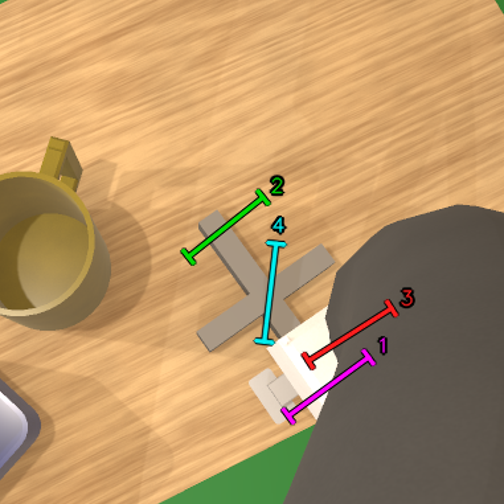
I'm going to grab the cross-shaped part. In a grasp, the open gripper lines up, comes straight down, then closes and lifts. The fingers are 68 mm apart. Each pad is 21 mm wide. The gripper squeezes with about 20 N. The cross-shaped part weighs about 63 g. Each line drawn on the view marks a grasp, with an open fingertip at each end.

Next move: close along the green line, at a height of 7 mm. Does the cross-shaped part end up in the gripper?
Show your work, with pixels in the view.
Open fingertips: (188, 256) and (262, 197)
Way in: clear.
The fingers overlap it by 12 mm from their tips.
Width at the pads: 18 mm
Once gripped, the pads press on it head-on.
Weight: about 63 g
Center of mass: (265, 298), 56 mm horizontally from the middle of where it's gripped
The pads can hold that.
Answer: Yes
